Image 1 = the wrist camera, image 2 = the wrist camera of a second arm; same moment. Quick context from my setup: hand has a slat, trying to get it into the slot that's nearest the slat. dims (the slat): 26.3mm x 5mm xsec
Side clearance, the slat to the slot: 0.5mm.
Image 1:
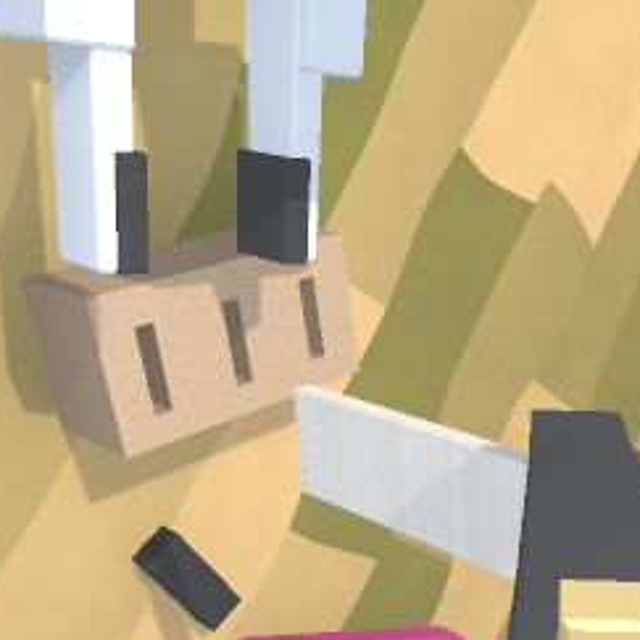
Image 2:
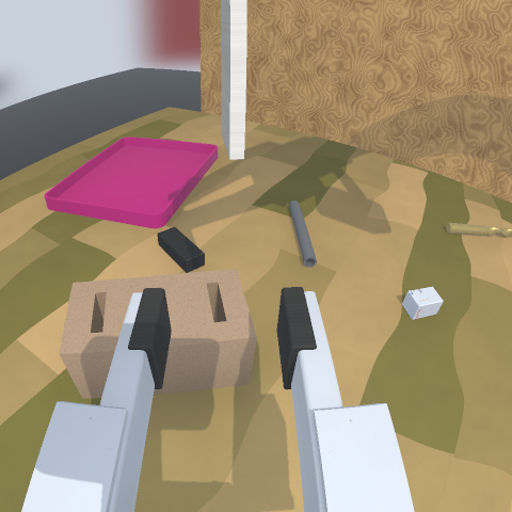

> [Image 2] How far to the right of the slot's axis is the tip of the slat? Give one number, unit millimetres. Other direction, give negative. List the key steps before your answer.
Leading end at [231, 146], slot at [216, 301]
Gap along the axis ≈ 79.6 mm
Pushed straight in, it lands at [226, 299]
Its miss has a component of 10.0 px right
Scale that way ≈ 2.02 px/mm
Offset = 10.0 / 2.02 = 5.0 mm
So: 5.0

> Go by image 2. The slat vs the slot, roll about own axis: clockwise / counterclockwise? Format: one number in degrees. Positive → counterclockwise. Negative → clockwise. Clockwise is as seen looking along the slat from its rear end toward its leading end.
-4
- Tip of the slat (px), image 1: [306, 438]
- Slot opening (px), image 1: [154, 370]
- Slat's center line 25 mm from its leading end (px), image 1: [375, 463]
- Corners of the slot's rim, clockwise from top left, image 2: [206, 283], [217, 282], [226, 321], [214, 322]
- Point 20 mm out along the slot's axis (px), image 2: [216, 270]
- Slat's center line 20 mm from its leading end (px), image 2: [232, 93]
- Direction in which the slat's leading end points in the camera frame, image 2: [0.02, 0.79, 0.62]
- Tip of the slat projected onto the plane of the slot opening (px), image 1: [138, 375]

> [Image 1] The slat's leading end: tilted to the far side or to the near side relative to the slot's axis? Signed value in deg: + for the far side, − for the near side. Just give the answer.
-1

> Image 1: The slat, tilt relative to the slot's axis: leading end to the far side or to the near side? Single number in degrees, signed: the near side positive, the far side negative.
1

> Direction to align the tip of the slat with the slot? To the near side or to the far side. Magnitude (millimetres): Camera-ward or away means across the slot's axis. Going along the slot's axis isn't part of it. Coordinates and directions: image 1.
4.0 mm to the far side

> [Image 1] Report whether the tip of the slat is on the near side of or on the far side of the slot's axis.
Near side
